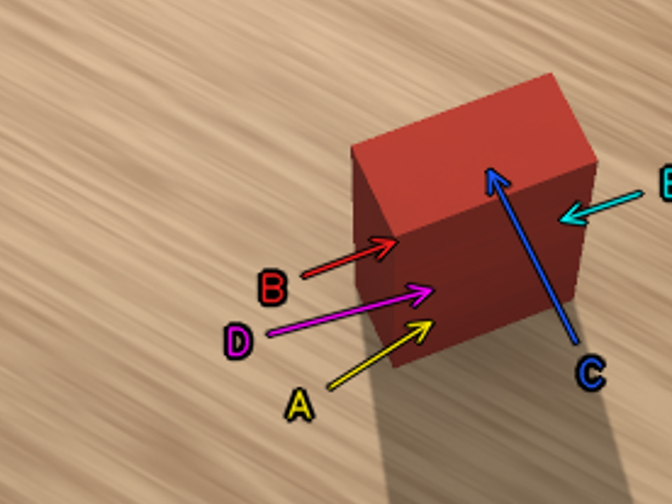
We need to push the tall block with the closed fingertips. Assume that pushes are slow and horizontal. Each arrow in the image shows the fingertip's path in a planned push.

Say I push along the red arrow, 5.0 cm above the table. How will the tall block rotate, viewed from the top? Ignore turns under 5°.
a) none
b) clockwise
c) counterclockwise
a

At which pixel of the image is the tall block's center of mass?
[468, 227]

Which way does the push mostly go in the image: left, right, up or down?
right

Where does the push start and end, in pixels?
From [303, 275] to [393, 242]
